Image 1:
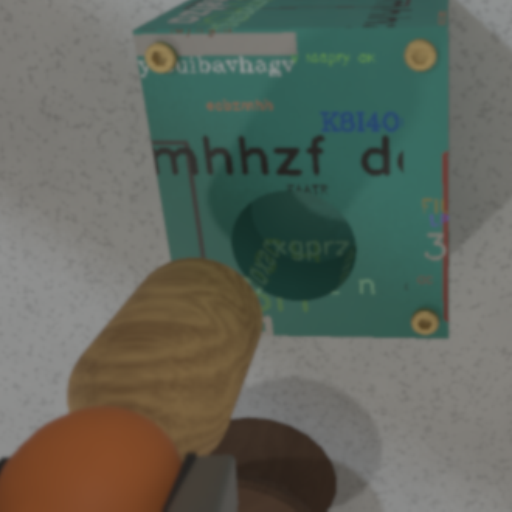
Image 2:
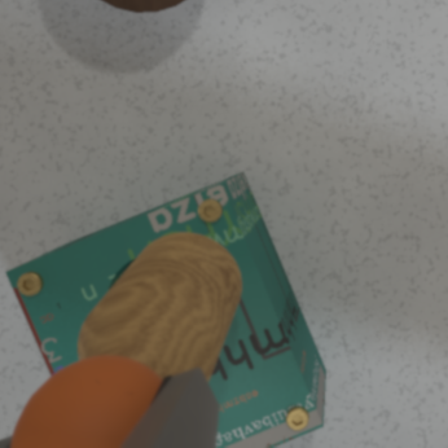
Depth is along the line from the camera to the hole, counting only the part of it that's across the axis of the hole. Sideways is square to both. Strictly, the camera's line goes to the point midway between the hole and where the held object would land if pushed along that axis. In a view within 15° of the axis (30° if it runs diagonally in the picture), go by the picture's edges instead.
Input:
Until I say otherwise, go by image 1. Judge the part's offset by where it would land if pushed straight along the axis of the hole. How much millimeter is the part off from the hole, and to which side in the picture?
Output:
11.9 mm to the left

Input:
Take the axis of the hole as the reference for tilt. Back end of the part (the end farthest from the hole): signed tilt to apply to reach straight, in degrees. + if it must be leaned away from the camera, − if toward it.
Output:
10.3°

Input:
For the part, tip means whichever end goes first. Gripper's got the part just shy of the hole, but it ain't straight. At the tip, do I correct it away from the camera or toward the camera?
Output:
Toward

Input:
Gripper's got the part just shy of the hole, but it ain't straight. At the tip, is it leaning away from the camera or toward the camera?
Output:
Away

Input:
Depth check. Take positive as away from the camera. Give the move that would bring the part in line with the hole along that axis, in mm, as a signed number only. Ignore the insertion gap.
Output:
-12.4
